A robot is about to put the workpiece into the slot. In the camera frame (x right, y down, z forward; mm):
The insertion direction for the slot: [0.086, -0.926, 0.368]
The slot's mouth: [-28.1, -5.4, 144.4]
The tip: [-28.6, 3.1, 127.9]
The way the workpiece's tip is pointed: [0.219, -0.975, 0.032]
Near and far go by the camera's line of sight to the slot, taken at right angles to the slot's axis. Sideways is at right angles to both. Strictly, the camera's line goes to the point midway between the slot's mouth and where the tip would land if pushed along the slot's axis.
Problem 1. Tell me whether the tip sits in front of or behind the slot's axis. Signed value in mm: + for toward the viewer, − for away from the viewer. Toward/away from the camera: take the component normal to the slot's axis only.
12
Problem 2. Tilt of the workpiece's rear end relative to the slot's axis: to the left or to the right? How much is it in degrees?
Left, 3 deg
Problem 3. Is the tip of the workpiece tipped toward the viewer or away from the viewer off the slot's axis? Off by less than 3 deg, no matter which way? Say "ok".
Toward
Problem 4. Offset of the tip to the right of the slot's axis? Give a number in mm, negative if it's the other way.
-2
